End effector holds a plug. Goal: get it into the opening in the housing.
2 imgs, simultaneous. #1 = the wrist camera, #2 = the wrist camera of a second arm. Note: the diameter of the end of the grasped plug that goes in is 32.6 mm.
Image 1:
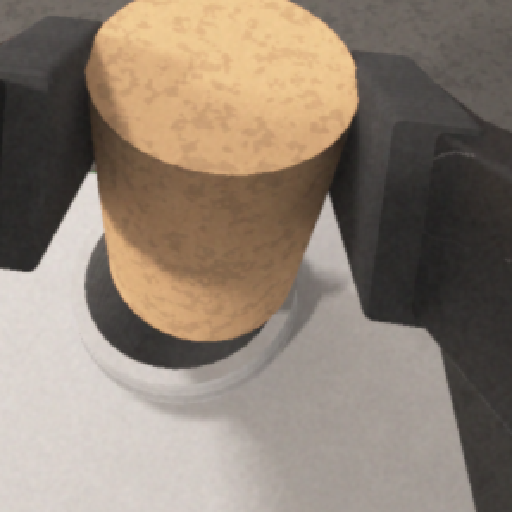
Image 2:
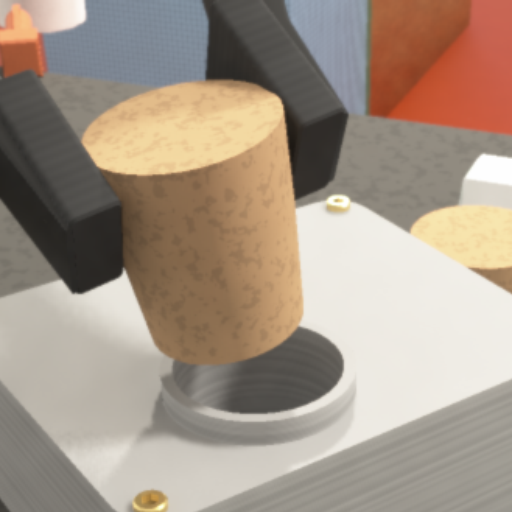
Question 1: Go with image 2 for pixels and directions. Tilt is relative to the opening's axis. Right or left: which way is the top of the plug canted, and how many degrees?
Left, 8.2 degrees
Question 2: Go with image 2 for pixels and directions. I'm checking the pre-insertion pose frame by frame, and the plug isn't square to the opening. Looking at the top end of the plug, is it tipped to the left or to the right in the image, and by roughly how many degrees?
To the left, about 8.2°
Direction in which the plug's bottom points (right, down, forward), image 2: [0.14, 0.74, 0.65]
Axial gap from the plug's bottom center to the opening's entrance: 10.4 mm
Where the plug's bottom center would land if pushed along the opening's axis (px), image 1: [207, 288]
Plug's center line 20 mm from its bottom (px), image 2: [205, 225]
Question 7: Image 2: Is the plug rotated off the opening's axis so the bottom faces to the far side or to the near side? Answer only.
Far side
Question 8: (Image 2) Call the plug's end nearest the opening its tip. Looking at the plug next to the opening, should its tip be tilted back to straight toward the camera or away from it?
Its tip should be tilted back toward the camera.
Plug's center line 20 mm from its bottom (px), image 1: [211, 166]
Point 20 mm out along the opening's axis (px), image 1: [169, 192]
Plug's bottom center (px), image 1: [202, 249]
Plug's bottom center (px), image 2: [227, 318]
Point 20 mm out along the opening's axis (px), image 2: [254, 273]
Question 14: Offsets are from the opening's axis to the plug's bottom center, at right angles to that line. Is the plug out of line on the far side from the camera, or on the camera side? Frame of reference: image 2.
On the far side from the camera, 0.6 mm.
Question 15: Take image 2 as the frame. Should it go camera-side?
Yes.
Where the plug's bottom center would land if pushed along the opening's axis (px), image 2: [230, 364]
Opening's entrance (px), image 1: [182, 270]
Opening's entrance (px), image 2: [258, 365]
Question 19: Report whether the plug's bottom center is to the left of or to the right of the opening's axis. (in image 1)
Right
